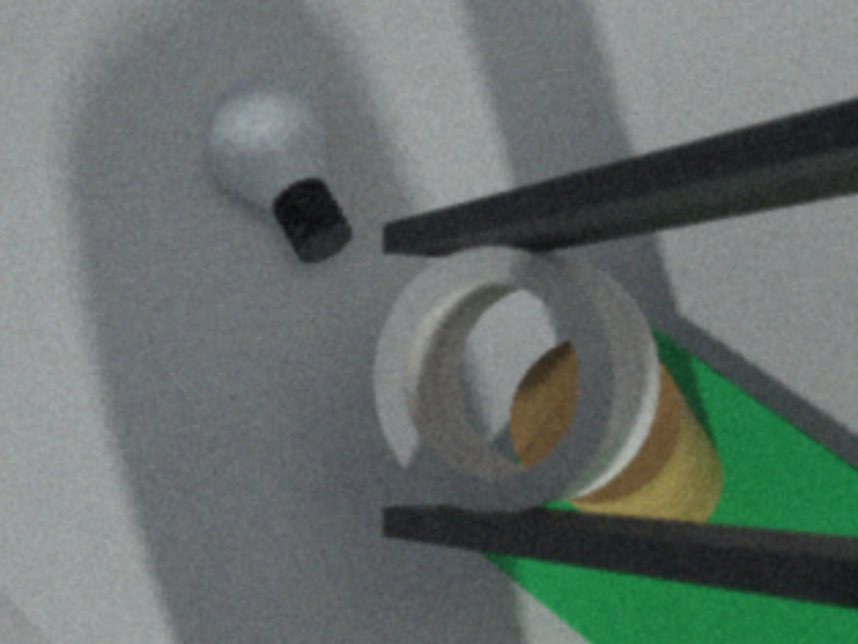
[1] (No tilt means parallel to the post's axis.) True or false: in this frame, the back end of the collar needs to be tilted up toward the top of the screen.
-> True

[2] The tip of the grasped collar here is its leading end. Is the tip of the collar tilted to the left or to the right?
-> The tip is tilted to the right.

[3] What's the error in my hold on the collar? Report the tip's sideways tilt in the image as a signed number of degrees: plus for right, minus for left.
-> 14°

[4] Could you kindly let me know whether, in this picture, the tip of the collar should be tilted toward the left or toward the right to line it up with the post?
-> The tip should be tilted toward the left.

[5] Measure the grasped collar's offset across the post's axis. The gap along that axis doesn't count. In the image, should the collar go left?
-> No

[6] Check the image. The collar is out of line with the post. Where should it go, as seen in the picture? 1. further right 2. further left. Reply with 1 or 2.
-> 1

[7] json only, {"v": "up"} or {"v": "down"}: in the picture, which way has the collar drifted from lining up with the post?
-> {"v": "up"}
